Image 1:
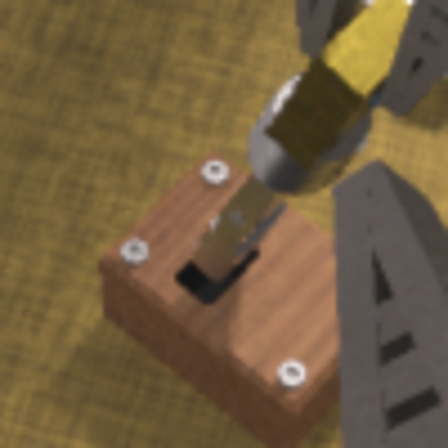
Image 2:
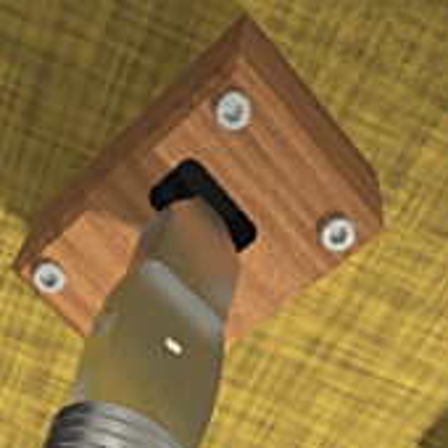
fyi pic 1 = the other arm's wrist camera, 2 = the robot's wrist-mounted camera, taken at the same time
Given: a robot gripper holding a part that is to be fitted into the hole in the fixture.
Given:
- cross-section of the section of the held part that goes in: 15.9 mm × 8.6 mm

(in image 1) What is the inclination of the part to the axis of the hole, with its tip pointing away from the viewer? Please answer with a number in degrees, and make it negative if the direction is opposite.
4
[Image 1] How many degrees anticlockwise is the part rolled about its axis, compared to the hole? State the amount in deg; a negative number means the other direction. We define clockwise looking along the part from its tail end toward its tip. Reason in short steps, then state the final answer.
Across its tip, its midline runs from (208, 257) to (221, 268)
Matched to the hole, that would run from (208, 257) to (221, 268)
So it's rolled about 0°
So: 0
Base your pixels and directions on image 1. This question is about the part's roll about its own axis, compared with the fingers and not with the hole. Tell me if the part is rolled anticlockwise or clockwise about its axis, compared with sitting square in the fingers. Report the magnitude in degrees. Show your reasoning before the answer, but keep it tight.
Across its tip, its midline runs from (208, 257) to (221, 268)
Square in the fingers, that would run from (208, 256) to (221, 268)
So it's rolled about 1° anticlockwise
So: 1° anticlockwise
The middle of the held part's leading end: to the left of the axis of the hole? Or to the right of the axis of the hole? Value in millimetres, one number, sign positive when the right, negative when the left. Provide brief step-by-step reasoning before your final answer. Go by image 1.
Tip at (214, 262), hole at (217, 265)
Gap along the axis ≈ 0.8 mm
Pushed straight in, it lands at (214, 264)
Its miss has a component of 3.2 px to the left
Scale that way ≈ 4.73 px/mm
Offset = 3.2 / 4.73 = 0.7 mm
So: -0.7
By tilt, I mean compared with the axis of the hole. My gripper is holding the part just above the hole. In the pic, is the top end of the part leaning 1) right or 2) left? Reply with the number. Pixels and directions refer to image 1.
1
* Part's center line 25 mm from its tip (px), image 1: (250, 214)
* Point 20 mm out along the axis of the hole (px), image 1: (221, 218)
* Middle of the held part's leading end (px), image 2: (203, 213)
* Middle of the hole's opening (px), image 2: (203, 215)
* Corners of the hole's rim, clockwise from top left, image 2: (142, 196), (191, 152), (263, 234), (214, 273)
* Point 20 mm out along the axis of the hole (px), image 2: (192, 267)
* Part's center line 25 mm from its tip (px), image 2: (171, 311)
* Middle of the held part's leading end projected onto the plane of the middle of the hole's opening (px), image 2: (204, 211)
